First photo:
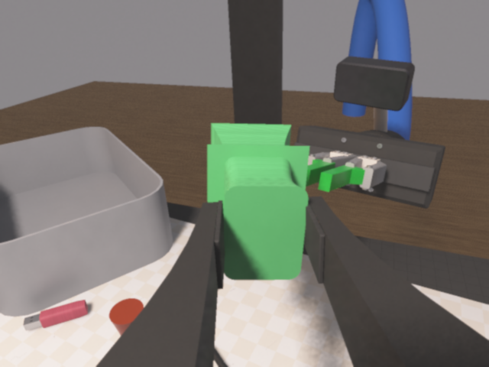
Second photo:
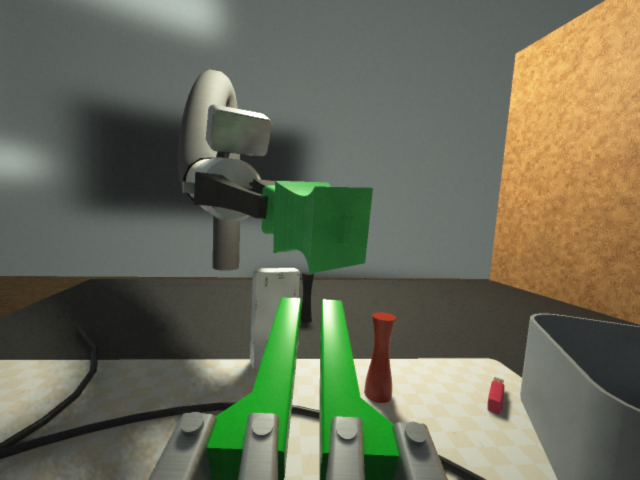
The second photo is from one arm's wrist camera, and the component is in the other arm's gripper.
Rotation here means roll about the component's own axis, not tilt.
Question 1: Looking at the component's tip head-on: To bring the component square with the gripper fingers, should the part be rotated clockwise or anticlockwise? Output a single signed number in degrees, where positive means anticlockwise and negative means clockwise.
-5
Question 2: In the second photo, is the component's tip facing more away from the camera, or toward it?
Toward
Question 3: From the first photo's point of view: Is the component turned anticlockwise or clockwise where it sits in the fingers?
Clockwise
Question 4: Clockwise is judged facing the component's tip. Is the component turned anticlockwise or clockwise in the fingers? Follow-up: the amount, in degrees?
Anticlockwise, 5°
